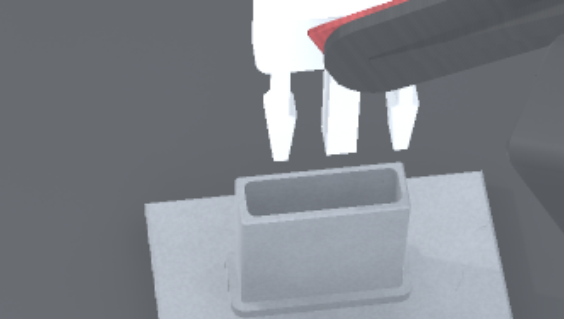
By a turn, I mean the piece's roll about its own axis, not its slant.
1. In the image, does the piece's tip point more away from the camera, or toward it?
away

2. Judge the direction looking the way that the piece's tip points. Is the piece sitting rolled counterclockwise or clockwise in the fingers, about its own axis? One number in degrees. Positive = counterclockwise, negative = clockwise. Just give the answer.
+5.8
